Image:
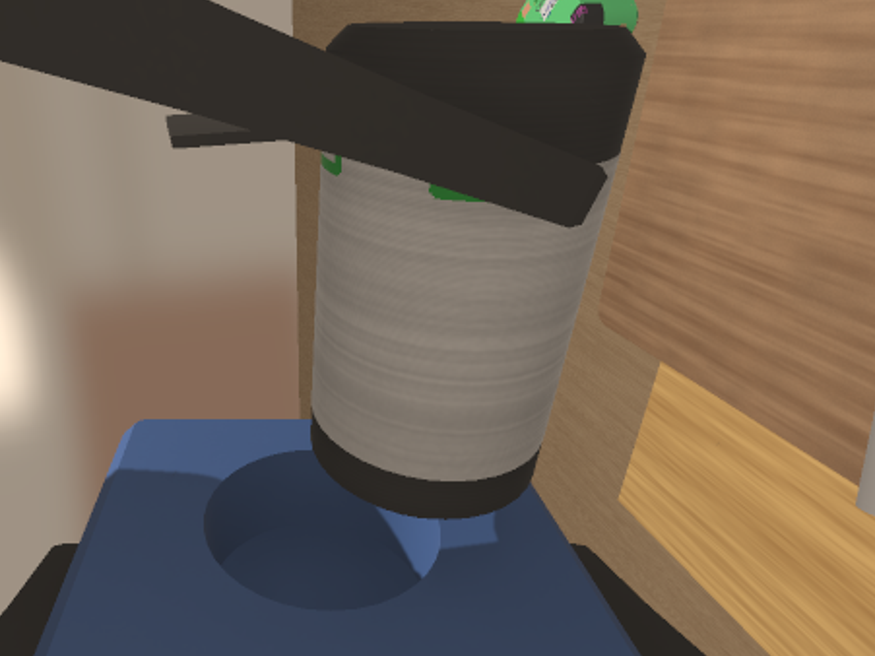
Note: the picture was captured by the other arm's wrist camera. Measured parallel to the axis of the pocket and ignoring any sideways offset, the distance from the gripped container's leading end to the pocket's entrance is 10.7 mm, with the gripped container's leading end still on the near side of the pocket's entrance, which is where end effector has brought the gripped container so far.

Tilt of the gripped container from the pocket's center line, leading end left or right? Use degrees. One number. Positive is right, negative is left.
-1
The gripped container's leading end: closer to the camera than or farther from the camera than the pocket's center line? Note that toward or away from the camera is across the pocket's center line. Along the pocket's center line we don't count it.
Farther
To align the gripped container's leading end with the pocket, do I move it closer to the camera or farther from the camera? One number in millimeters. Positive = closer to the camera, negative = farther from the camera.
+2.7
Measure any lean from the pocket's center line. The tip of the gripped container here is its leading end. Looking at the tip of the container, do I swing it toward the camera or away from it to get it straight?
Toward
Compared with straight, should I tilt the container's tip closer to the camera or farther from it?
Closer to the camera.
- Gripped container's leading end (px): (416, 451)
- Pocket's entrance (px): (320, 516)
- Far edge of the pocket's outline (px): (332, 450)
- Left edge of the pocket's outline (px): (208, 501)
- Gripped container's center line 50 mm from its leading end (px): (477, 38)
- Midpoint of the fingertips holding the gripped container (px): (503, 164)
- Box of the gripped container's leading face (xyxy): [324, 399, 514, 518]
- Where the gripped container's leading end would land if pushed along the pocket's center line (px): (409, 514)
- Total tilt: 5°
